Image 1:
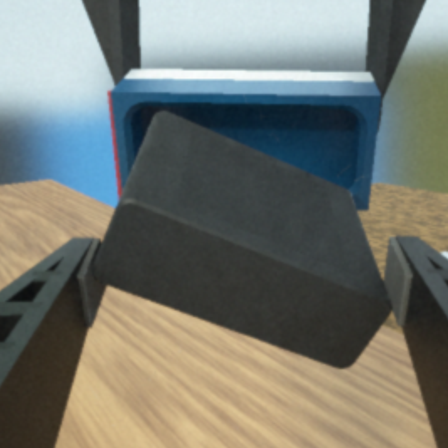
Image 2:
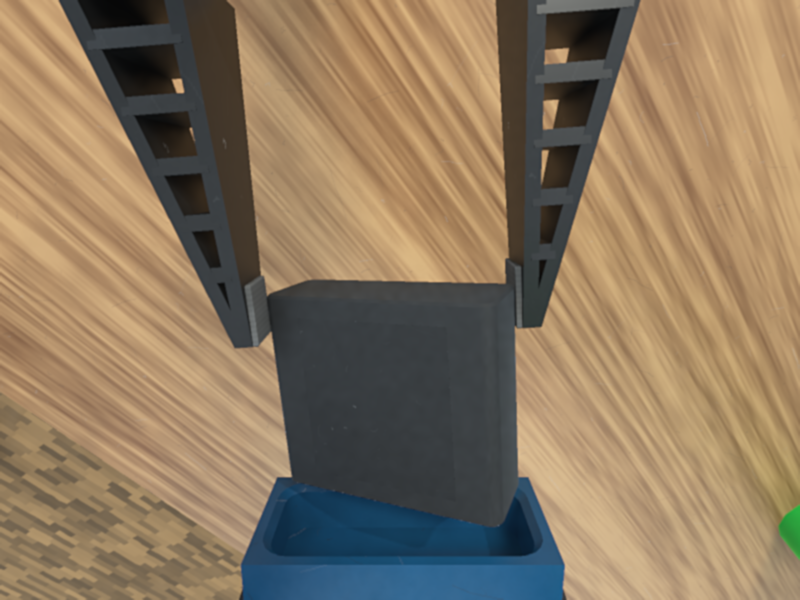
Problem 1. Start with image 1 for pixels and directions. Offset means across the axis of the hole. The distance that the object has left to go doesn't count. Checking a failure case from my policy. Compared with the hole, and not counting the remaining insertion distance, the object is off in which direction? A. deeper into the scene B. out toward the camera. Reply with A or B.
A
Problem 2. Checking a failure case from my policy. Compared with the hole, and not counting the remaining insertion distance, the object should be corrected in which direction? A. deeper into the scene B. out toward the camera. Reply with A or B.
B
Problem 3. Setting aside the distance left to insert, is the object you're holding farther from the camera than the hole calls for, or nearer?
Farther
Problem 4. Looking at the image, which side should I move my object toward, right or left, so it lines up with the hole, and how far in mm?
Left, 1 mm
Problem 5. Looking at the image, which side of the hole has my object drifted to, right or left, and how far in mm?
Right, 1 mm
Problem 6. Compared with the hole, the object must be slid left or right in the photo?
Left
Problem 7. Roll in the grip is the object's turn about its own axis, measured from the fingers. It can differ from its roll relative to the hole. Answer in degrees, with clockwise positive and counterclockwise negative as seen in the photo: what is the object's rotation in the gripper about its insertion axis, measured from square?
+25°
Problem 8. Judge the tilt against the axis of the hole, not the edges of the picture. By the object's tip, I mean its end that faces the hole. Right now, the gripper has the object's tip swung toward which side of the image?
Left
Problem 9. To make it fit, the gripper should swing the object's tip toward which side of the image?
Right
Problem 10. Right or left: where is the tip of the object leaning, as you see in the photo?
left
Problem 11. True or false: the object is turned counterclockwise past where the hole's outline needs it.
False
